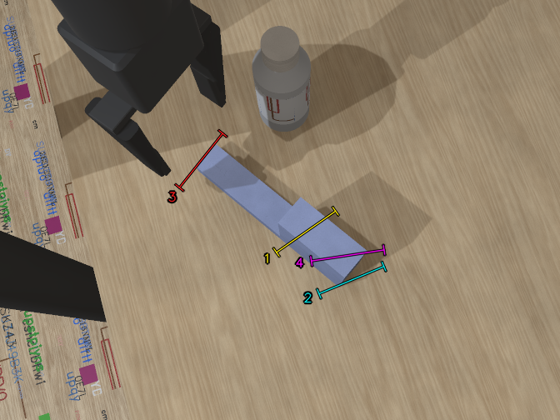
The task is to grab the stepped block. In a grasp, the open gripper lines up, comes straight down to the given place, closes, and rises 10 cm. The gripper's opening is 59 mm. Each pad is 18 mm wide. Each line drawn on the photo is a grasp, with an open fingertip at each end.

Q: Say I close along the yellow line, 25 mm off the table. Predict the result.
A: It's held firmly, and lifts cleanly.
